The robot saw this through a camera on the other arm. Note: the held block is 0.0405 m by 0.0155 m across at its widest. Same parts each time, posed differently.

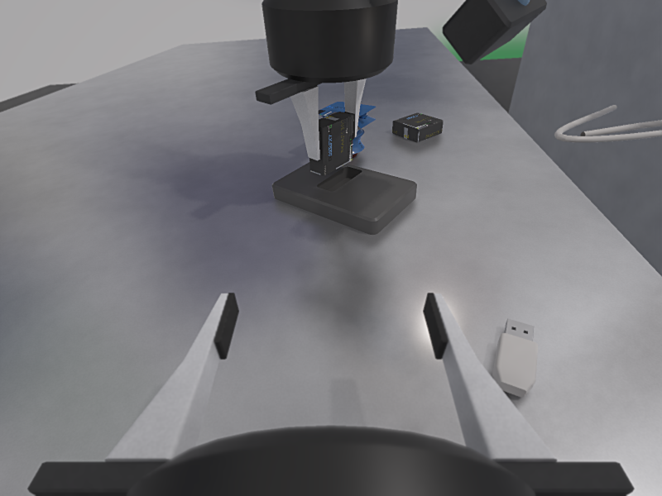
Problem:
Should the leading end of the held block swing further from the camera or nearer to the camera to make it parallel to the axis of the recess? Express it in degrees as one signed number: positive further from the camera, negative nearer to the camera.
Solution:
1
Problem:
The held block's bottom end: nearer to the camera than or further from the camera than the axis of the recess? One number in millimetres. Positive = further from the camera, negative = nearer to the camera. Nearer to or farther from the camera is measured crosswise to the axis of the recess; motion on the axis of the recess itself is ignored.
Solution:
4.4
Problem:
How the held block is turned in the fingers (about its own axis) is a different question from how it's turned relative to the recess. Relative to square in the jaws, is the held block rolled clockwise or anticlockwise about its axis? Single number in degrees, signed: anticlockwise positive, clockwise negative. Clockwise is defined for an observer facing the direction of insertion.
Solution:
0

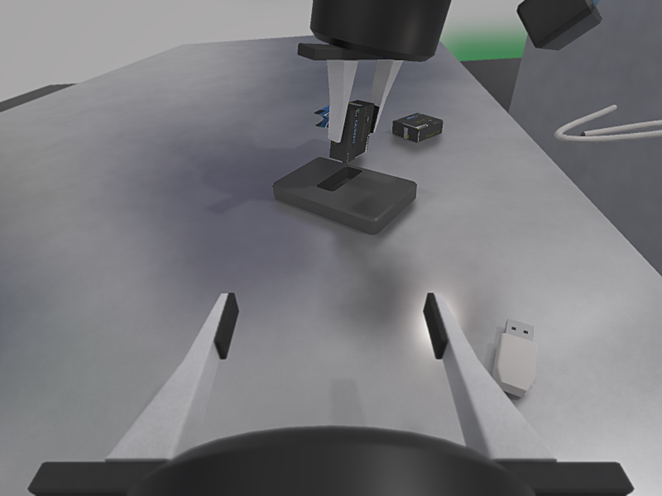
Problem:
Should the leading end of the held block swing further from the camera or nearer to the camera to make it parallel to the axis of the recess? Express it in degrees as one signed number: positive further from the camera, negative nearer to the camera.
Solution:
5
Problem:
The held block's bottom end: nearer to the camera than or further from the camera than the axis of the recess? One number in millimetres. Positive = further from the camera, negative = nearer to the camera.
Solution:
-2.8
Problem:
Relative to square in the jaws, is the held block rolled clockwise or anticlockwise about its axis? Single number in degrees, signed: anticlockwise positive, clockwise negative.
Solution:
8

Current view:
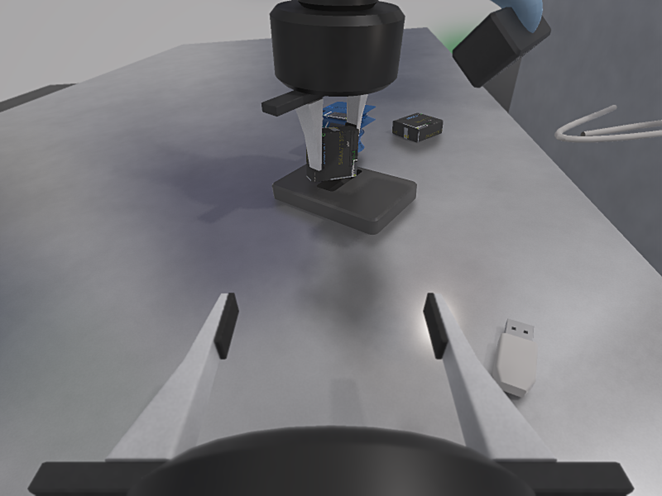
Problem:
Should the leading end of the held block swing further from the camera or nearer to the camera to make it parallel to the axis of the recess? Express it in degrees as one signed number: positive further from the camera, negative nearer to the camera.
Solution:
6
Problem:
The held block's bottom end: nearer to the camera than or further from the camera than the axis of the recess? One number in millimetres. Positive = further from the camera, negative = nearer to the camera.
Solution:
-2.0
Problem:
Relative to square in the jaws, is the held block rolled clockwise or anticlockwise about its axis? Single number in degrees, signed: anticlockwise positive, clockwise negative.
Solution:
-29

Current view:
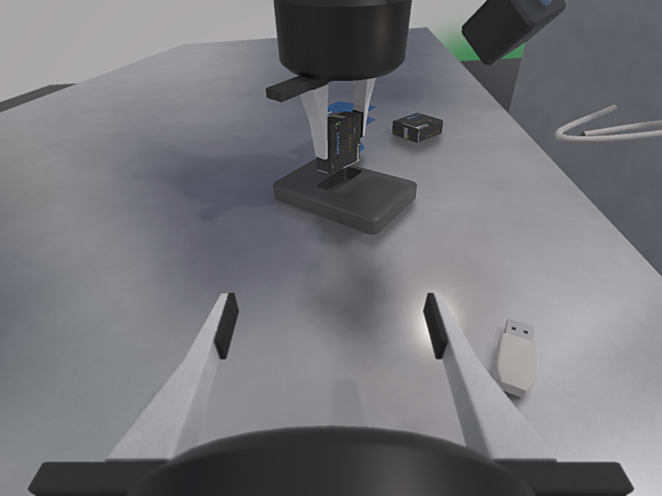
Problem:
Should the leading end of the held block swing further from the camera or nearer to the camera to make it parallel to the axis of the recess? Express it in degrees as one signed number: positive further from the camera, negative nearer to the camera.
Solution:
5
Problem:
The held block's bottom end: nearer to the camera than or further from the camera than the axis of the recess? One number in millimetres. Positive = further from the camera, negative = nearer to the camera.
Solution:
0.0
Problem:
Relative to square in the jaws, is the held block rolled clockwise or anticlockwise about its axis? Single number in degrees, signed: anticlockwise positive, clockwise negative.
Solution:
0

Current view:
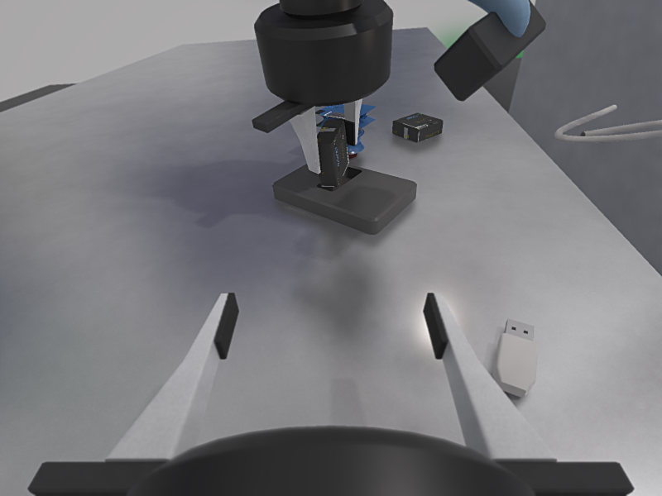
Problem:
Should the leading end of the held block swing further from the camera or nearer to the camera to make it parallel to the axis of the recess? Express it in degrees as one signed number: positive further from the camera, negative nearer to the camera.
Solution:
-6
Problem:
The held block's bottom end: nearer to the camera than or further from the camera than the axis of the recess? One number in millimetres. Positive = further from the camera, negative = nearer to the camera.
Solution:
2.6
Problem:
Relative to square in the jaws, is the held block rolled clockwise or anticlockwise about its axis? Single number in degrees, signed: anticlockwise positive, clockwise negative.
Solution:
23

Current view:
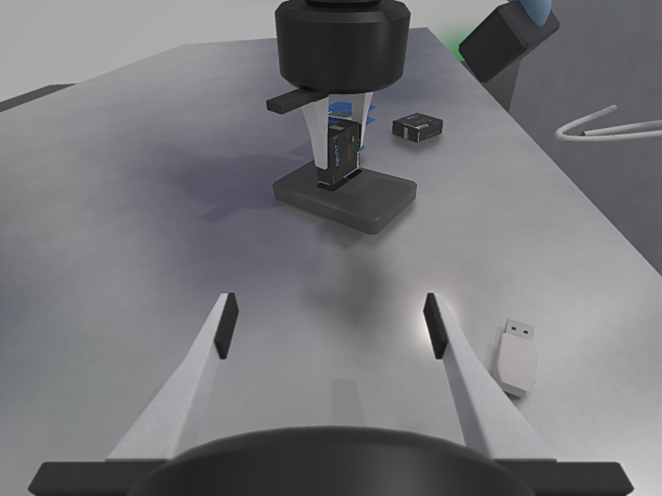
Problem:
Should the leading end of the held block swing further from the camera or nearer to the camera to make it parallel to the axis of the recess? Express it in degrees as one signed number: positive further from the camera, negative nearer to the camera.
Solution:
0
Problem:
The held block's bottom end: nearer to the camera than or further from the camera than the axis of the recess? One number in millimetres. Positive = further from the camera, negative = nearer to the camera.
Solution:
0.0
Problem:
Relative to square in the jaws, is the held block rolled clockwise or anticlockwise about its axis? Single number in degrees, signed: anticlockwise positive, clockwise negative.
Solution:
0
